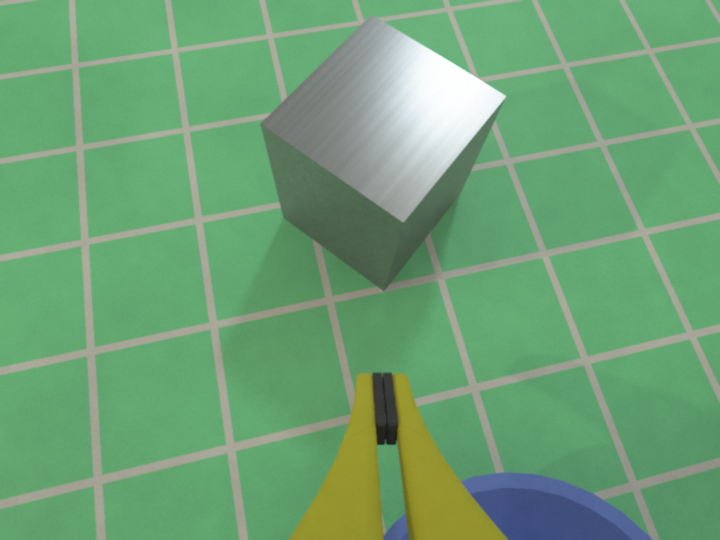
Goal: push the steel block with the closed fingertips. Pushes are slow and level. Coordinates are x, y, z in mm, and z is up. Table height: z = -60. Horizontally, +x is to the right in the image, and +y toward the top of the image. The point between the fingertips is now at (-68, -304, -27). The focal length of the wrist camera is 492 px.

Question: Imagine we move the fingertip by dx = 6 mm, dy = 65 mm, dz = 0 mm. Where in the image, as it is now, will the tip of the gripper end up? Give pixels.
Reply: (400, 155)

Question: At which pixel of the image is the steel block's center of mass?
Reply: (378, 166)

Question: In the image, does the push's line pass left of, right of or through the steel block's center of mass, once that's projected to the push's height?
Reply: Right of it

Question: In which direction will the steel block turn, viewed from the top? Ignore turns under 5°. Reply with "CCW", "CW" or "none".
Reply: CCW

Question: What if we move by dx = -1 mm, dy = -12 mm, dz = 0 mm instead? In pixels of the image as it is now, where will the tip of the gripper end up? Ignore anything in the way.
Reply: (379, 432)

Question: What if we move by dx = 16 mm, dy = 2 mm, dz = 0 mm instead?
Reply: (445, 373)

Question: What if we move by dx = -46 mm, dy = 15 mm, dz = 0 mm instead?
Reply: (200, 320)

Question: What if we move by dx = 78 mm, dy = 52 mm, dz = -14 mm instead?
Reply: (621, 222)

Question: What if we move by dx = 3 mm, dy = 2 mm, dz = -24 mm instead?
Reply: (384, 386)

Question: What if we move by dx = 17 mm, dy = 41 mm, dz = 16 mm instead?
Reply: (451, 205)
